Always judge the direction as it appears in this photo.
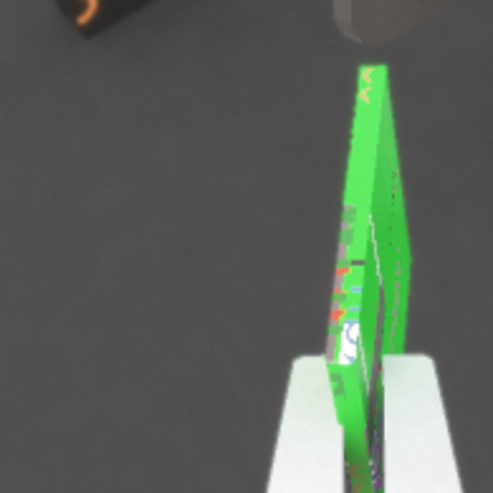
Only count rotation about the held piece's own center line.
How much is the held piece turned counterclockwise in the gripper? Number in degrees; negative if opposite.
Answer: 6
